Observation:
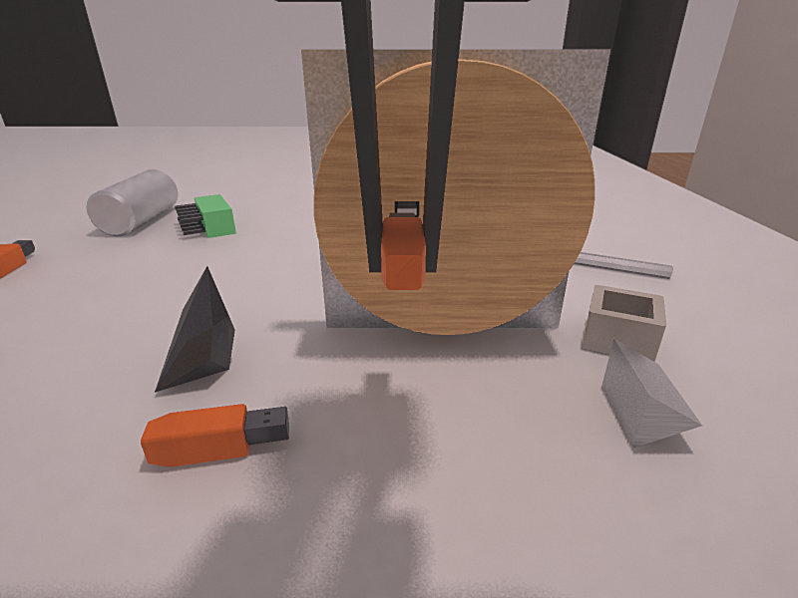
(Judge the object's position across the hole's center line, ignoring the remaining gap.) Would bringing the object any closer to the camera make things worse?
No

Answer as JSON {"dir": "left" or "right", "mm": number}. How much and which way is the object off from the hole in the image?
{"dir": "left", "mm": 1.7}

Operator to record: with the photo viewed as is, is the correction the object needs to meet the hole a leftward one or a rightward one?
Rightward
